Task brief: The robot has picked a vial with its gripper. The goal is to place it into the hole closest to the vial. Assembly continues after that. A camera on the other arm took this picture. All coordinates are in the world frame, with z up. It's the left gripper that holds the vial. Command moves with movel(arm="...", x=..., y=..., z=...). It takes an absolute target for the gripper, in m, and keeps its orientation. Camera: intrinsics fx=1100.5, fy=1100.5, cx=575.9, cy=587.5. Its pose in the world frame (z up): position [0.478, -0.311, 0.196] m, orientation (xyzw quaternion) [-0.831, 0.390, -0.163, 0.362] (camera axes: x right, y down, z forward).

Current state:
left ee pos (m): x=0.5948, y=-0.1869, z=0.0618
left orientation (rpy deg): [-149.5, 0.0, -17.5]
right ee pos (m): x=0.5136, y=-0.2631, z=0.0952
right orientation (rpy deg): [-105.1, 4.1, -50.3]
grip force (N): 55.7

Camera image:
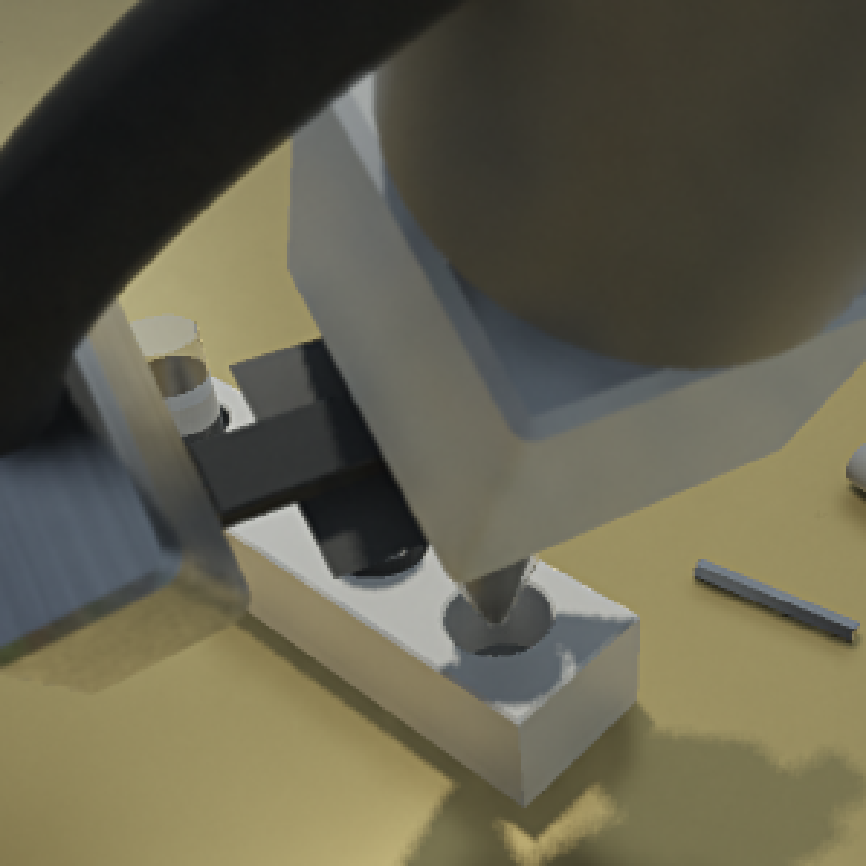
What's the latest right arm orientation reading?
[-105.1, 4.1, -50.3]
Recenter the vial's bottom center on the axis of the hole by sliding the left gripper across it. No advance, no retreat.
movel(arm="left", x=0.5963, y=-0.1862, z=0.0618)
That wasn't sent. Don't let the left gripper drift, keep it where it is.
movel(arm="left", x=0.5948, y=-0.1869, z=0.0618)
